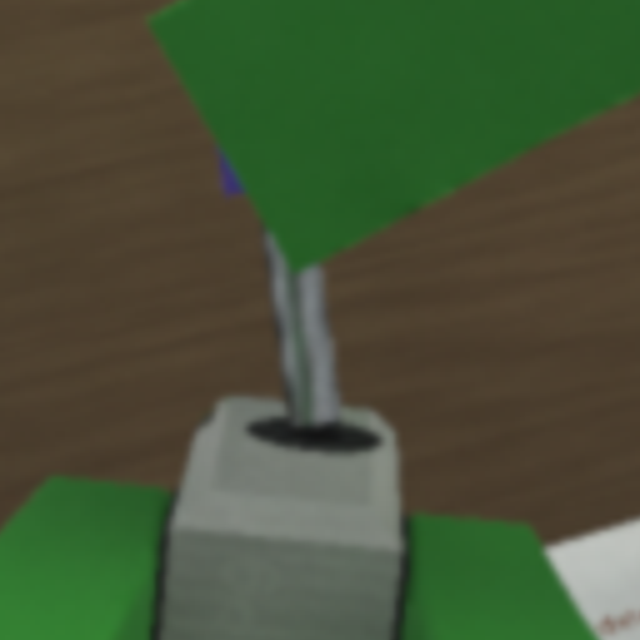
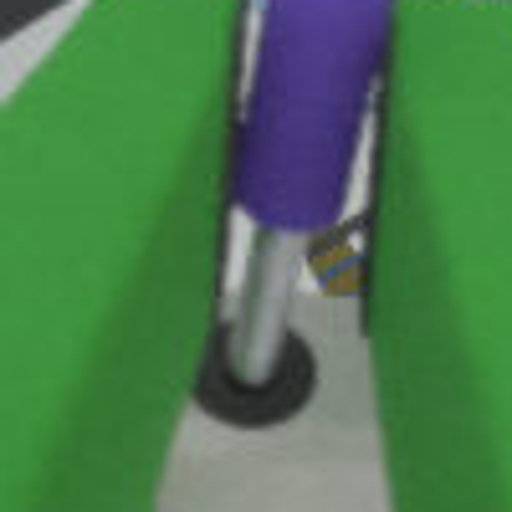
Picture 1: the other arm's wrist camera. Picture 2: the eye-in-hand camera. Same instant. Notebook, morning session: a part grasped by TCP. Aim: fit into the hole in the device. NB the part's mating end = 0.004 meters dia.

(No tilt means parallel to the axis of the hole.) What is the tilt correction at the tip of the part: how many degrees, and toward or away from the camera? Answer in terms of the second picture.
14.0° away from the camera
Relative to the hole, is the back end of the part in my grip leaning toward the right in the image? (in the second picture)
Yes
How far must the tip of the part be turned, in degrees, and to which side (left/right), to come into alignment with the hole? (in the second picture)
5.7 degrees, right
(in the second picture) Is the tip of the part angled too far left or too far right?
Too far left
